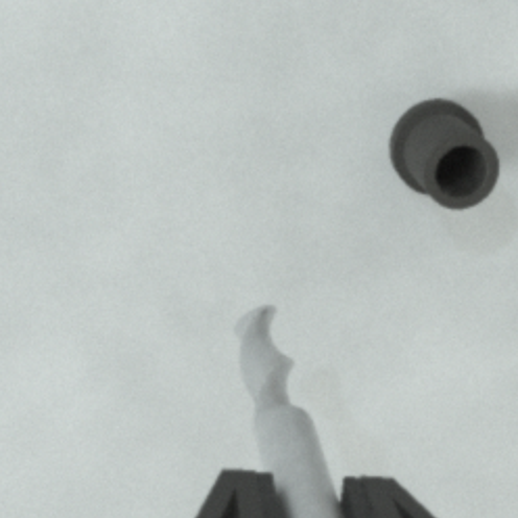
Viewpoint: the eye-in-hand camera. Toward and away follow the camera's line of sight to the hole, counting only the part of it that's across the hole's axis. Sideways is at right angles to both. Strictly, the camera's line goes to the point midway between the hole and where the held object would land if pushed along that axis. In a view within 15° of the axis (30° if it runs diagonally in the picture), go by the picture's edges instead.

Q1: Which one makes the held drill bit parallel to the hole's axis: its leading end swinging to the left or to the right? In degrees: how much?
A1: 0 degrees
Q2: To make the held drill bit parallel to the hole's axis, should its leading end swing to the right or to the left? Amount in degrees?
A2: 0 degrees
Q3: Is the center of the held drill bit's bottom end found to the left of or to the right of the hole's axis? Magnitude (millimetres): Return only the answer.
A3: 42 mm left
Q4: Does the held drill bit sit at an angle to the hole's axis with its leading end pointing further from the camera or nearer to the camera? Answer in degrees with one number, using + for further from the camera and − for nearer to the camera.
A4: -4
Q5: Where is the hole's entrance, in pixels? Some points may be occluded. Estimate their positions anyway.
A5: [461, 172]
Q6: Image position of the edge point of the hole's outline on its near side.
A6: [451, 149]
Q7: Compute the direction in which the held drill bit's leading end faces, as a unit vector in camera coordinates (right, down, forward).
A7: [-0.07, -0.50, 0.86]
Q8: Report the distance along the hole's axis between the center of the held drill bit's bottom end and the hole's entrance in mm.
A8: 15 mm
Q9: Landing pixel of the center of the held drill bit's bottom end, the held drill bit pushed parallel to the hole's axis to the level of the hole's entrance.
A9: [249, 291]
